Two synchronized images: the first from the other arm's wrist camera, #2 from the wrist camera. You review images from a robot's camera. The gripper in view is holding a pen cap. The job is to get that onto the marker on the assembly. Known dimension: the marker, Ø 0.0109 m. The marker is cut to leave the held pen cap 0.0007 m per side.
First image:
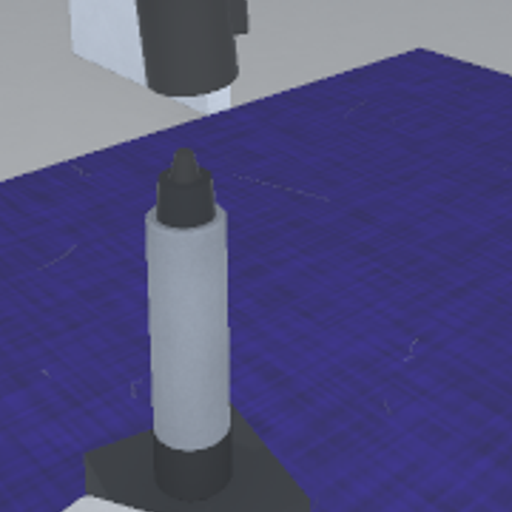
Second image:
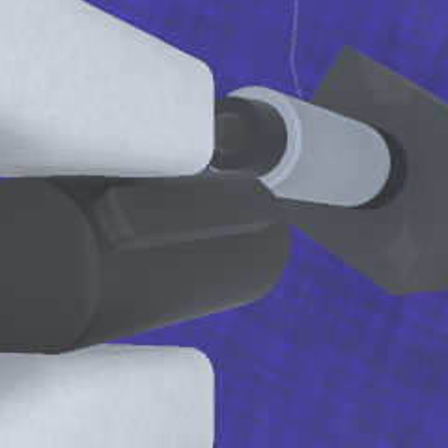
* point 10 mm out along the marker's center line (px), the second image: (178, 121)
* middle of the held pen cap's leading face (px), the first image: (193, 78)
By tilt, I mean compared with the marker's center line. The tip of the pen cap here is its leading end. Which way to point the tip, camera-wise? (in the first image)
Toward the camera.
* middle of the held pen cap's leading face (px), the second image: (228, 238)
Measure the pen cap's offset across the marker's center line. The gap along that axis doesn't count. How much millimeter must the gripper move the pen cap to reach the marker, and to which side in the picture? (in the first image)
2 mm to the left
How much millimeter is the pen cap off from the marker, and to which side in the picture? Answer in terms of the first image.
2 mm to the right
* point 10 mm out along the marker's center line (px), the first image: (182, 98)
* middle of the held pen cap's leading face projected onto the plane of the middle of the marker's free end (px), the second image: (294, 241)
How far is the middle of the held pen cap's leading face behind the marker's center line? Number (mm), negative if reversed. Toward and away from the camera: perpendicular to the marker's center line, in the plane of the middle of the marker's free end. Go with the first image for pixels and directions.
-18
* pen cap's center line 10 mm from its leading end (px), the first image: (185, 18)
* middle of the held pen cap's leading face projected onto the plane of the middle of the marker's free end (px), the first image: (196, 196)
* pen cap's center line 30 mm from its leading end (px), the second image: (67, 262)
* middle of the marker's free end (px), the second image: (213, 129)
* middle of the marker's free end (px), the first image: (184, 151)
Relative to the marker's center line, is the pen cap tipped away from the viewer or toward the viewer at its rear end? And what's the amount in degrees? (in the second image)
away, 2°
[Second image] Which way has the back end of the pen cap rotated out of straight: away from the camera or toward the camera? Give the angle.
Away from the camera, 2°
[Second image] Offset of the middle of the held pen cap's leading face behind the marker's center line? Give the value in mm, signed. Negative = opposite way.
-13
